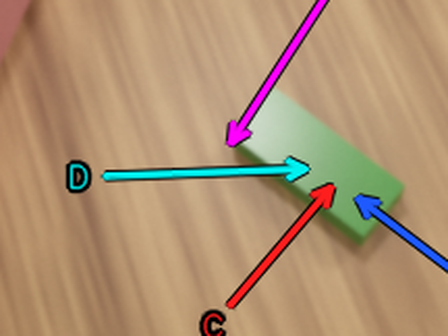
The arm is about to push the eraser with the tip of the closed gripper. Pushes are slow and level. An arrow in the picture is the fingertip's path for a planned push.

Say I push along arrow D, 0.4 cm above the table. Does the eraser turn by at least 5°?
Yes.
